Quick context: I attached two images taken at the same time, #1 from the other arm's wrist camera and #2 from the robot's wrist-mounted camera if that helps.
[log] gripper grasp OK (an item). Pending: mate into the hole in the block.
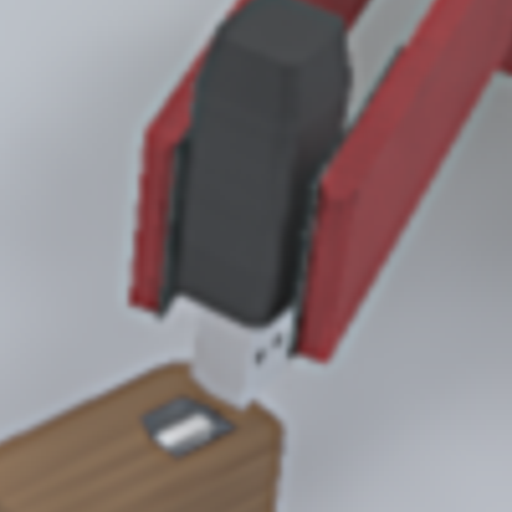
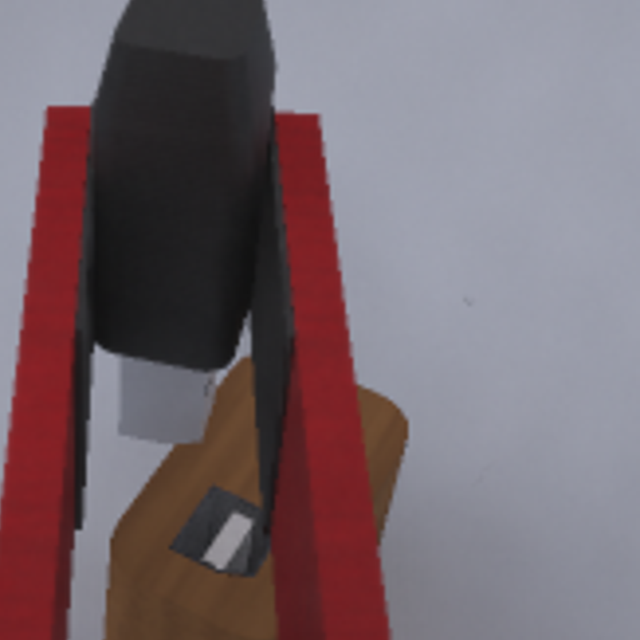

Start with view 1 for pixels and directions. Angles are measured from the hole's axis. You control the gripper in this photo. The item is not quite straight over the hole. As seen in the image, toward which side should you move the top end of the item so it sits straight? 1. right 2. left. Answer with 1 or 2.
2
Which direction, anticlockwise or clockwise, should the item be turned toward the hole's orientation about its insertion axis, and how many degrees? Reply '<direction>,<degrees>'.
clockwise,15
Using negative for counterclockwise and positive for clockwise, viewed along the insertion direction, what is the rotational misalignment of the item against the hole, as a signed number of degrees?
-15°
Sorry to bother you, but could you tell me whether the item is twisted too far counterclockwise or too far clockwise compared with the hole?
Counterclockwise
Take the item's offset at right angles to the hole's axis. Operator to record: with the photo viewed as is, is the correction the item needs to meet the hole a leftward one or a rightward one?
Leftward
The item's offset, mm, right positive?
5.0 mm
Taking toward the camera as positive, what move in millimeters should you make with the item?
-6.0 mm
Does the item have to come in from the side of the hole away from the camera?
No
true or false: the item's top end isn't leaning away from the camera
true
